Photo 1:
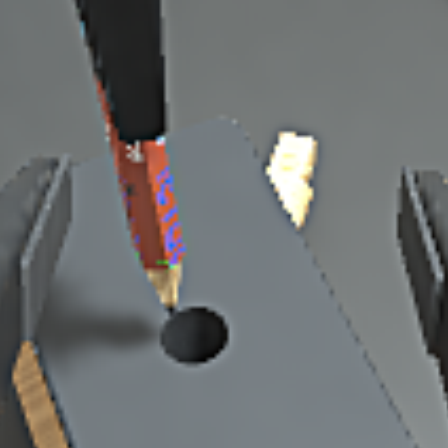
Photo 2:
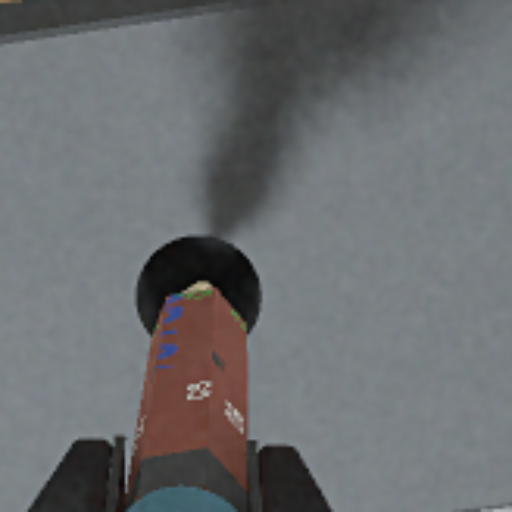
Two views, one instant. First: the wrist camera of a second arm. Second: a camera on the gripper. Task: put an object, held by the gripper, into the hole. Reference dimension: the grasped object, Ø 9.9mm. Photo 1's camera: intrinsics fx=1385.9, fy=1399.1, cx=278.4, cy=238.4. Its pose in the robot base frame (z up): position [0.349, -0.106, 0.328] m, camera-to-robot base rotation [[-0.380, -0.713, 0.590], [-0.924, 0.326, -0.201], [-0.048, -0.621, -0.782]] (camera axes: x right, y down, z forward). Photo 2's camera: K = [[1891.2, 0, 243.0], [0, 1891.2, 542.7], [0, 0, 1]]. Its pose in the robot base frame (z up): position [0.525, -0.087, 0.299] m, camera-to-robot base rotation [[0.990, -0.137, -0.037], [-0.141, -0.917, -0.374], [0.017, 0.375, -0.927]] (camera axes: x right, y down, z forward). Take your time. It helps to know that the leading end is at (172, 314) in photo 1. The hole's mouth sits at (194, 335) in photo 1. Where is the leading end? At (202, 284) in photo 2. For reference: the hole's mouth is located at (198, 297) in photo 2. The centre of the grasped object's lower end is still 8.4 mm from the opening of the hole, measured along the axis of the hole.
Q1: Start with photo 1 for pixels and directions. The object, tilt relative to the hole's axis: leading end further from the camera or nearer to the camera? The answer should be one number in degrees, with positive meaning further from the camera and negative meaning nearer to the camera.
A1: 0.9
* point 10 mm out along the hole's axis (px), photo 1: (189, 307)
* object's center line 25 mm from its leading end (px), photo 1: (157, 241)
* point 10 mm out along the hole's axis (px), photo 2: (198, 320)
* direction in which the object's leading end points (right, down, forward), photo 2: [0.00, -0.36, 0.93]
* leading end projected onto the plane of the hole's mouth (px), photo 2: (202, 266)
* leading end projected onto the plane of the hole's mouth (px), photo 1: (177, 337)

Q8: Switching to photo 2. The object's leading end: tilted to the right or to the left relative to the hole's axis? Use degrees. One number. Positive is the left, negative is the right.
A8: -0.8

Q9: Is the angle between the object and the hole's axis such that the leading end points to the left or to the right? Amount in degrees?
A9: 0.8 deg right

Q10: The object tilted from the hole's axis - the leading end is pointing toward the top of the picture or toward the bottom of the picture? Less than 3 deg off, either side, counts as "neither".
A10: neither

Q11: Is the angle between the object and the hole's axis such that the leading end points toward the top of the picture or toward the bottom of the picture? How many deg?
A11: 0.8 deg down
